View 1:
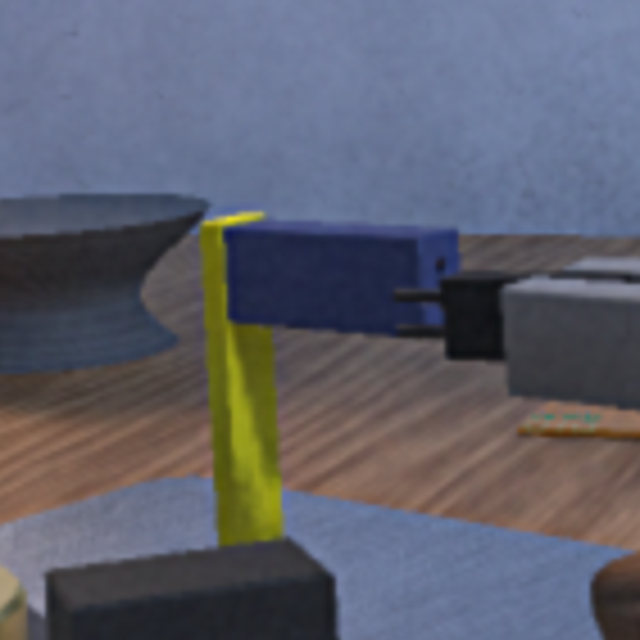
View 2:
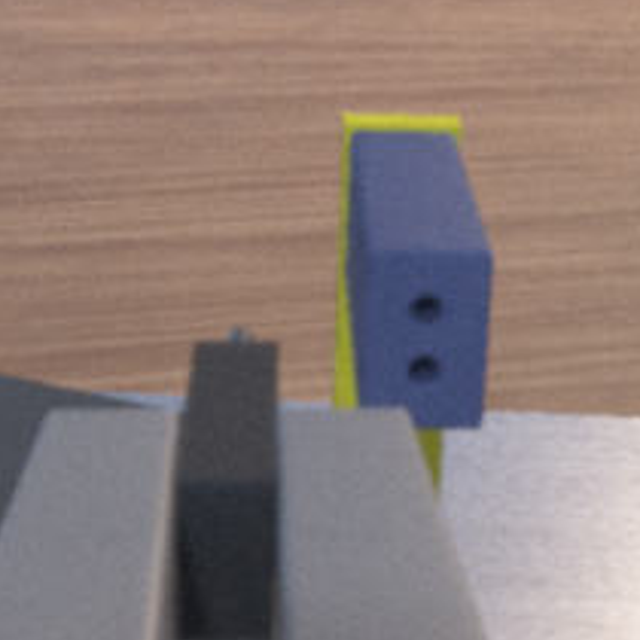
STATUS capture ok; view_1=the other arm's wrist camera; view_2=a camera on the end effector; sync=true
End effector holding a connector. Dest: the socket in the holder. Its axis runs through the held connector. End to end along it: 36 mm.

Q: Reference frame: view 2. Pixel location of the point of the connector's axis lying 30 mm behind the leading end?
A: (227, 525)
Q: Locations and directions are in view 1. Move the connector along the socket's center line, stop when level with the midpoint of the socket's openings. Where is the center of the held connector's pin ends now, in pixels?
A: (384, 312)
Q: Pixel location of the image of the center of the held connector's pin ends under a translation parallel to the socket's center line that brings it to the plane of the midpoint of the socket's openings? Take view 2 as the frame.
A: (241, 358)
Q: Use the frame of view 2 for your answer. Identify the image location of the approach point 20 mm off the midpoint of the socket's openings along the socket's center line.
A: (444, 443)
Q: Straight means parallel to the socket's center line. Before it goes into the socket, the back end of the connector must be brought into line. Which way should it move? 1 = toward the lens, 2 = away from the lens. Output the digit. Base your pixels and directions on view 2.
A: 2
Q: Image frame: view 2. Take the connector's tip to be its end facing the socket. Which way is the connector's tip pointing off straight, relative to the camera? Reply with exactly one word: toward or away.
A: away
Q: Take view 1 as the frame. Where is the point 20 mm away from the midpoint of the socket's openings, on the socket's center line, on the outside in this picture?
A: (560, 291)
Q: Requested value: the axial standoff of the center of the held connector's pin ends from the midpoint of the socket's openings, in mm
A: 2 mm
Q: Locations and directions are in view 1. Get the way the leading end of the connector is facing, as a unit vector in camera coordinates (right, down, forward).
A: [-0.78, 0.05, 0.63]
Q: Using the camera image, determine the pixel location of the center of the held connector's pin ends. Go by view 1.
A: (398, 313)
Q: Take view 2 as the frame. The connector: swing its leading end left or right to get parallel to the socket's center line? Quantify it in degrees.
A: 0°
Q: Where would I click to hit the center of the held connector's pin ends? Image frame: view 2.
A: (240, 370)
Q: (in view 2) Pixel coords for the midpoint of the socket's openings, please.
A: (425, 342)
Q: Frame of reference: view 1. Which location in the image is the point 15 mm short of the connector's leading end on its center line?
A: (488, 316)
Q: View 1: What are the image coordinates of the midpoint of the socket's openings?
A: (442, 283)
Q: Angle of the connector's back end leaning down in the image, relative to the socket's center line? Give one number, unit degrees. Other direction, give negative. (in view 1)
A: -2
